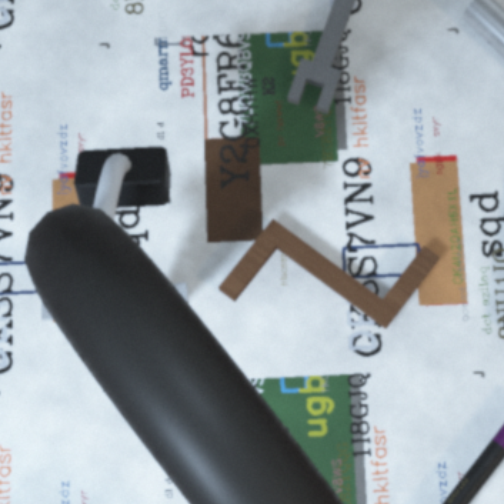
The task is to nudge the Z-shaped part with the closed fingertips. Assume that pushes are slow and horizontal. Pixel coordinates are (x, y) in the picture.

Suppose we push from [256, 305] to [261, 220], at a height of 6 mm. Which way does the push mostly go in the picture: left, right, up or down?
up

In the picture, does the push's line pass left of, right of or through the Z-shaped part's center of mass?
Left of it

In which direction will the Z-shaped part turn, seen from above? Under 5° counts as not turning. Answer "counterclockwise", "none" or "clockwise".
clockwise
